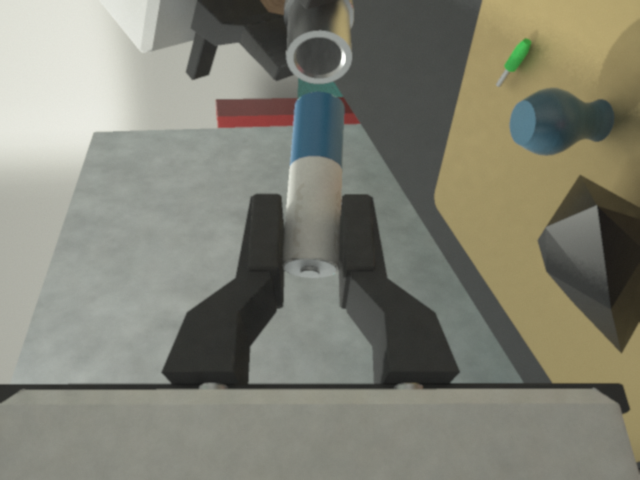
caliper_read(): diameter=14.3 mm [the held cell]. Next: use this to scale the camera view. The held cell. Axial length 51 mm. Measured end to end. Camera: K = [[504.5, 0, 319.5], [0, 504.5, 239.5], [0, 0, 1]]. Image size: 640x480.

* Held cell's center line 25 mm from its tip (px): (315,182)
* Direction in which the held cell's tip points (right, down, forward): [0.05, -0.91, 0.41]
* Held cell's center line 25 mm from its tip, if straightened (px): (320,177)
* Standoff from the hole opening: 27.4 mm
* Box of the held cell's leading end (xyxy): [295, 90, 344, 122]
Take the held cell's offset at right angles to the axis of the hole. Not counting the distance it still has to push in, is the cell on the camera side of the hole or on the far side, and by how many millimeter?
On the camera side, 6.0 mm.
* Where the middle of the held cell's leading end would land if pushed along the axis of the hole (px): (319,43)
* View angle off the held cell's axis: 51°
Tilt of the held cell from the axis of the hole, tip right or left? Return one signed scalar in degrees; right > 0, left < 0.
+3
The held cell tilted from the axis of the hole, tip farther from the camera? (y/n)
No
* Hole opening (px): (319,58)
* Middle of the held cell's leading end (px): (319,107)
